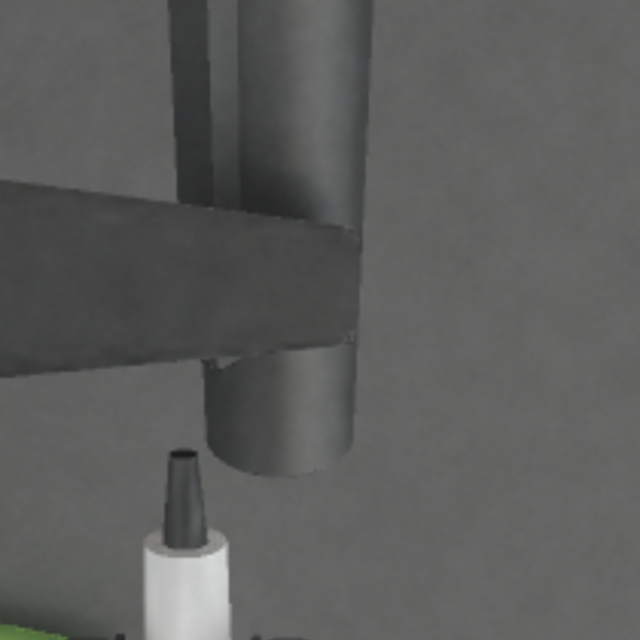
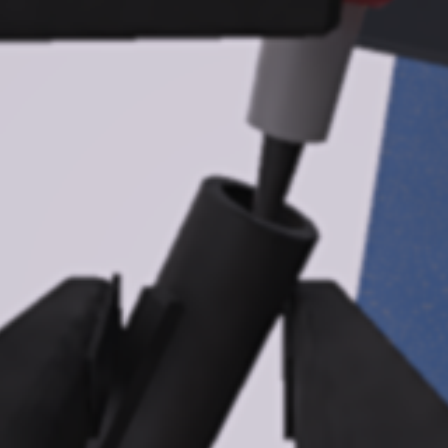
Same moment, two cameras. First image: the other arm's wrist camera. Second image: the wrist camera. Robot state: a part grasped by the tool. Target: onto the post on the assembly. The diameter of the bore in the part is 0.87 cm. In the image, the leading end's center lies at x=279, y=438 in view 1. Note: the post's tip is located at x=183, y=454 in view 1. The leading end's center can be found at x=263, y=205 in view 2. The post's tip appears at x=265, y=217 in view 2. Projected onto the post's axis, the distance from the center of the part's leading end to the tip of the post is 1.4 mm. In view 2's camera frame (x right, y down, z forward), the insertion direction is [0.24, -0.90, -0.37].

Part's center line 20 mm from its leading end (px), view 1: x=280, y=199
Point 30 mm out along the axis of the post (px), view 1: x=173, y=54
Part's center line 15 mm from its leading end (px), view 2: x=196, y=341
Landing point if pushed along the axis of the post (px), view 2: x=266, y=191
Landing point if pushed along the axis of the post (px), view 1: x=279, y=454
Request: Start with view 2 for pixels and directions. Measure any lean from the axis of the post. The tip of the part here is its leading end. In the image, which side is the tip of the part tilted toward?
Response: Right
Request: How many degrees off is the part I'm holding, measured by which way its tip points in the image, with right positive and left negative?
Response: 12.4°
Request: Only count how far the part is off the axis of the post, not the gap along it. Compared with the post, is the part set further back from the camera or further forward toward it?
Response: Further back
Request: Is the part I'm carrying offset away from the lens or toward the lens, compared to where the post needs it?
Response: It's offset away from the lens.
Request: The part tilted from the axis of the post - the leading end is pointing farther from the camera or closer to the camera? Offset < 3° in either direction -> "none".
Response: none
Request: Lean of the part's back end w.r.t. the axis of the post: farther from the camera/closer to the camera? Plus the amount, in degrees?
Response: 1.5° closer
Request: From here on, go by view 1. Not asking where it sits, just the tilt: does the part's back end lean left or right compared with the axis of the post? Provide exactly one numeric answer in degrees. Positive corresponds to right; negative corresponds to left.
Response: -0.9
